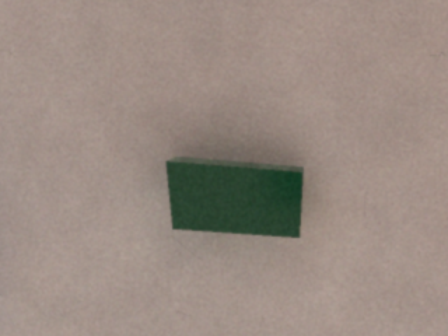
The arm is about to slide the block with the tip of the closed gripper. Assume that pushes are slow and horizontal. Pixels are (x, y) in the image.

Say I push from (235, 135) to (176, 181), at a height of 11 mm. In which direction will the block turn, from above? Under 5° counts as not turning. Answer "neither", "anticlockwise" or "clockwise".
anticlockwise
